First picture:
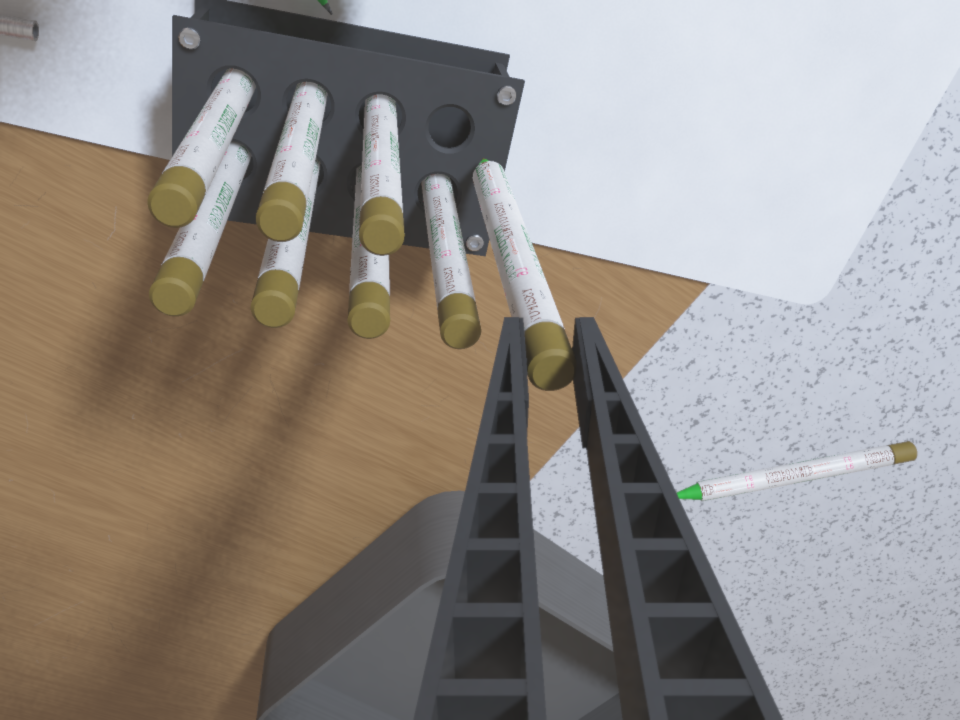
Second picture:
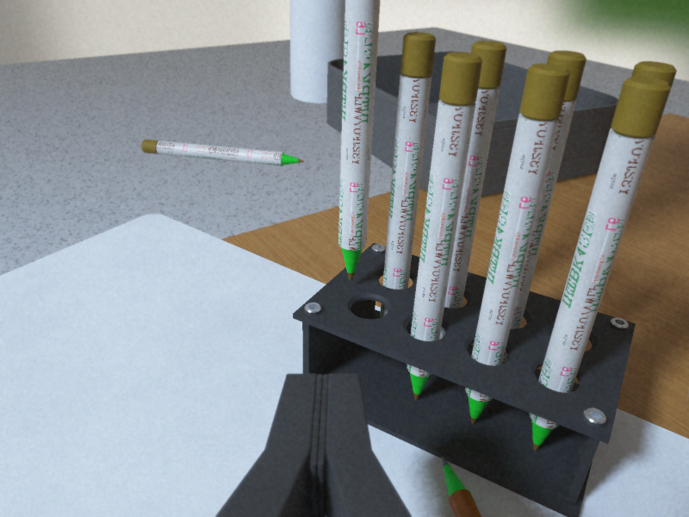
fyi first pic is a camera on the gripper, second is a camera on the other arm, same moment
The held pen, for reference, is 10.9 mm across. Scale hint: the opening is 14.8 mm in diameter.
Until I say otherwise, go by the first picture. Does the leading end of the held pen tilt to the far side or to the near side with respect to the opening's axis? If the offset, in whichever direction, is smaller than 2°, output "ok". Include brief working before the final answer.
Leading end at (483, 159)
50 mm back along its center line: (501, 215)
If it were straight, that would be at (501, 216)
The difference has a component of 0.2 px to the near side
At about 3.07 px/mm, that's 0.2 / 3.07 = 0.1 mm
Its back end leans asin(0.1 / 50) = 0° that way
So: ok

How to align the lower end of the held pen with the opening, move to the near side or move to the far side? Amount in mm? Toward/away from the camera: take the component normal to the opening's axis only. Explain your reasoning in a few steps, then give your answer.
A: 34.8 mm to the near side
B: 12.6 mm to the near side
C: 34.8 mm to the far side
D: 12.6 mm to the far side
The first picture: leading end at (483, 159), opening at (450, 129)
The second picture: leading end at (350, 279), opening at (369, 305)
Let g be the gap along the axis, d the offset away from the first picture's camera, and s the offset to the right in the first picture
s ≈ 8.3 mm
In the first picture it looks 12.7 mm out along the axis: 0.31 g + 0.95 d - 0.04 s = 12.7
In the second picture it looks 10.0 mm out along the axis: 0.81 g + 0.58 d - 0.01 s = 10.0
Solving: g = 3.4 mm, d = 12.6 mm
So: B

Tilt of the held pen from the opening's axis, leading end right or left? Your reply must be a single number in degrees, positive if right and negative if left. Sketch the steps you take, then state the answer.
Leading end at (483, 159)
50 mm back along its center line: (501, 215)
If it were straight, that would be at (501, 216)
The difference has a component of 0.6 px right
At about 3.34 px/mm, that's 0.6 / 3.34 = 0.2 mm
Its back end leans asin(0.2 / 50) = 0° that way
So: 0

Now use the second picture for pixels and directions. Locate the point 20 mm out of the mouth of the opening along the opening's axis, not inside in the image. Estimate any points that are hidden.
(372, 262)

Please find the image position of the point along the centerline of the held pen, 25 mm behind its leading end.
(353, 225)

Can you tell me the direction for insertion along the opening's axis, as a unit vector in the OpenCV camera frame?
[-0.03, 0.86, 0.51]

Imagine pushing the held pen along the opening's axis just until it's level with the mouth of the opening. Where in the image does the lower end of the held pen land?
(350, 286)

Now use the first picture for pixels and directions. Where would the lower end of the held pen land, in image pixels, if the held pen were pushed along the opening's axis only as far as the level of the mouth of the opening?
(482, 156)

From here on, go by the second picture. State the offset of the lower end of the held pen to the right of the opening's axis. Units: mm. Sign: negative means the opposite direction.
-8.1

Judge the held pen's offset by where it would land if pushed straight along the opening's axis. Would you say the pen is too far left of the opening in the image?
Yes

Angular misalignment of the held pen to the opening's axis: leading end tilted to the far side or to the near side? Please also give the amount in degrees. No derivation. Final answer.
0°

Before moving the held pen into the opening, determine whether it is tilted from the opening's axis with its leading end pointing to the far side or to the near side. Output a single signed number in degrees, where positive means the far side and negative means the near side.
0
